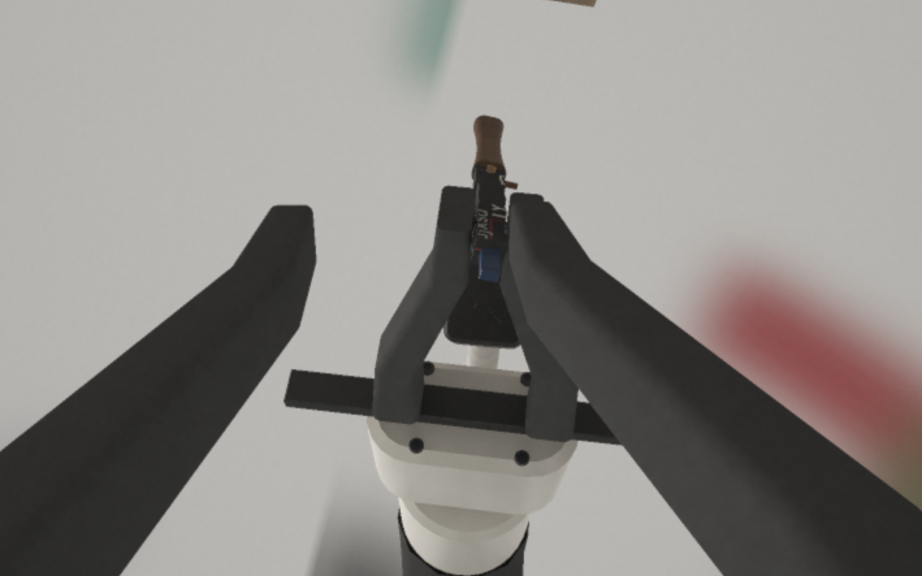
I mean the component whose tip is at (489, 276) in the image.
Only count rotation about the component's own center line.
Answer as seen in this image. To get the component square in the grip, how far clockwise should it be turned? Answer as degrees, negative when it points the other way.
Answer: -8
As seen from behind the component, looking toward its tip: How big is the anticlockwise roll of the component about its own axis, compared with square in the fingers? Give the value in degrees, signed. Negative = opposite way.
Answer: +8
